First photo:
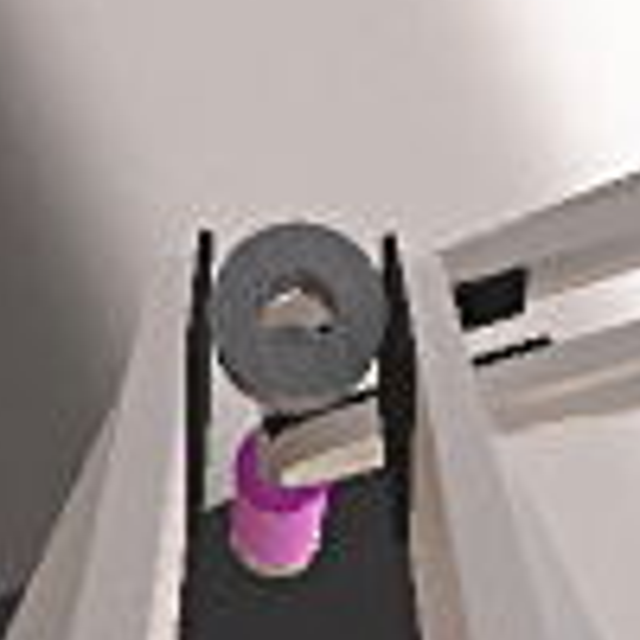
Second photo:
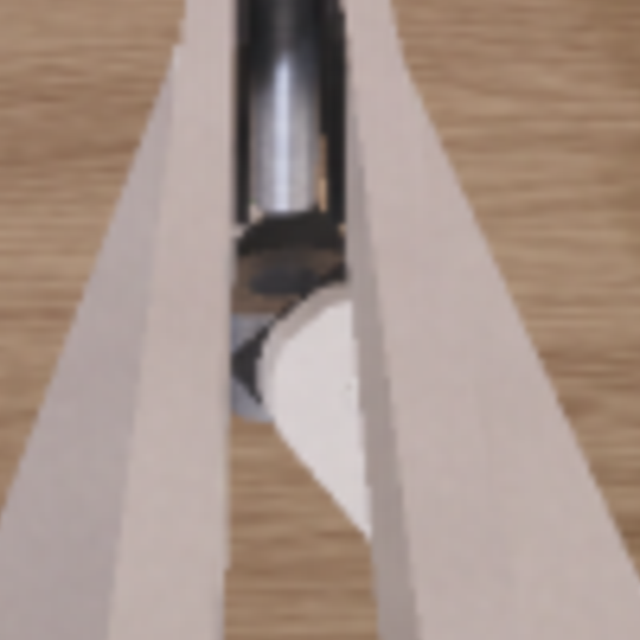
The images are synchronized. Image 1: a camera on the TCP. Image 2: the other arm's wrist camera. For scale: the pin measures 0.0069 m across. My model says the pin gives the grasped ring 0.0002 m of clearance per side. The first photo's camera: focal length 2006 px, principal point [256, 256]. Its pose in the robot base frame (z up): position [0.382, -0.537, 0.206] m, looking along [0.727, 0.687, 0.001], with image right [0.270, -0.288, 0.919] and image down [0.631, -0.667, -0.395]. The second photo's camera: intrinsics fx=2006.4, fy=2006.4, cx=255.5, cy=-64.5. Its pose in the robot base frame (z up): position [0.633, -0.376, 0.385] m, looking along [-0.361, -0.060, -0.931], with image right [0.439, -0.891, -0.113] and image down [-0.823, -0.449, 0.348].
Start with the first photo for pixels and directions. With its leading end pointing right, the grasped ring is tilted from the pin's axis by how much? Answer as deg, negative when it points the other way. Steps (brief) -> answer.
Leading end at [296, 329]
10 mm back along its center line: [297, 311]
If it were straight, that would be at [298, 300]
The difference has a component of 0.0 px left
At about 10.62 px/mm, that's 0.0 / 10.62 = 0.0 mm
Its tail end leans asin(0.0 / 10) = 0° that way
Answer: 0
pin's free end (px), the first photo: [293, 351]
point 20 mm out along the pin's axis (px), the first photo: [299, 295]
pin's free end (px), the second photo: [284, 203]
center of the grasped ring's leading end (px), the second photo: [283, 281]
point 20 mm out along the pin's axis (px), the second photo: [283, 387]
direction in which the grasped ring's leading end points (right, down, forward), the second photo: [-0.10, -0.96, -0.27]
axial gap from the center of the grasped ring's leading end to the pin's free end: 8.3 mm
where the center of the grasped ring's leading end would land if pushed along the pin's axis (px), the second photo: [283, 203]
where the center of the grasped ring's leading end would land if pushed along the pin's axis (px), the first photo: [293, 351]
